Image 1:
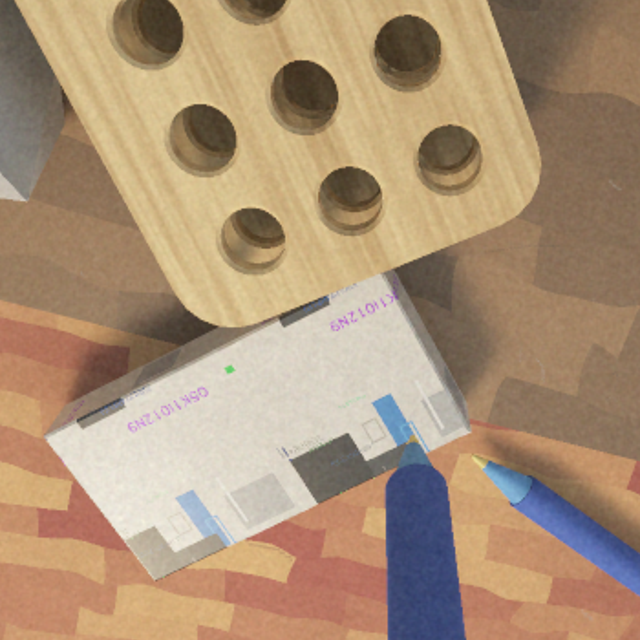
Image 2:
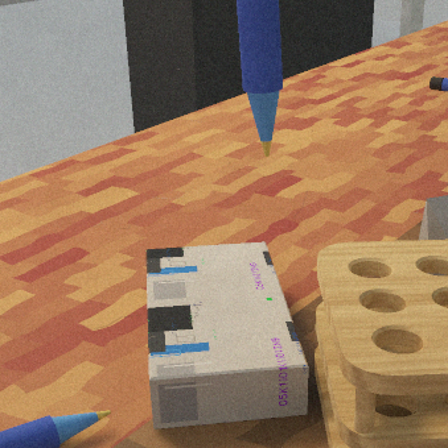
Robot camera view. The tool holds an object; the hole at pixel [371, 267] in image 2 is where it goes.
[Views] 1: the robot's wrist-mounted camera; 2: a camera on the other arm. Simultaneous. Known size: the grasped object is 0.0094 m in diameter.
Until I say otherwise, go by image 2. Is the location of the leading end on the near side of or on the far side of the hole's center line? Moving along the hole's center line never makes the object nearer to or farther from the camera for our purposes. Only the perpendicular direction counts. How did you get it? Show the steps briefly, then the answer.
Image 2: leading end at [267, 156], hole at [371, 267]
Image 1: leading end at [412, 437], hole at [252, 240]
Let g be the gap along the axis, d the offset away from image 2's camera, and s the offset to the right in image 2
s ≈ -28.5 mm
In image 2 it looks 25.5 mm out along the axis: 0.9 g + 0.44 d + 0.03 s = 25.5
In image 1 it looks 35.9 mm across the axis (right is positive): -0.74 d - 0.67 s = 35.9
Solving: g = 40.4 mm, d = -22.7 mm
Final answer: Near side

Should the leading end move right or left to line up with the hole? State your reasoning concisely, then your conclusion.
Leading end at [267, 156], hole at [371, 267]
Gap along the axis ≈ 40.4 mm
Pushed straight in, it lands at [267, 301]
Its miss has a component of 102.1 px left
Scale that way ≈ 3.58 px/mm
Offset = 102.1 / 3.58 = 28.5 mm
Final answer: Right

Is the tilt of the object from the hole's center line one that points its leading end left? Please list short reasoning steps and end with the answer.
Leading end at [267, 156]
30 mm back along its center line: [259, 28]
If it were straight, that would be at [266, 27]
The difference has a component of 7.1 px left
At about 4.44 px/mm, that's 7.1 / 4.44 = 1.6 mm
Its back end leans asin(1.6 / 30) = 3° that way, so its leading end points right
Final answer: No
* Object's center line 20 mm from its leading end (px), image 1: [417, 503]
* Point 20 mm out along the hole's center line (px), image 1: [238, 271]
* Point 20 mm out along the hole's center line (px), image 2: [375, 203]
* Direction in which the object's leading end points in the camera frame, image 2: [0.04, 0.88, 0.48]
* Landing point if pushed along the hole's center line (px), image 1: [408, 347]

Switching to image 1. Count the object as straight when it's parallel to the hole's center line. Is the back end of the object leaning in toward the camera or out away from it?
away

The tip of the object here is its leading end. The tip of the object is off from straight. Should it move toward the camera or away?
away
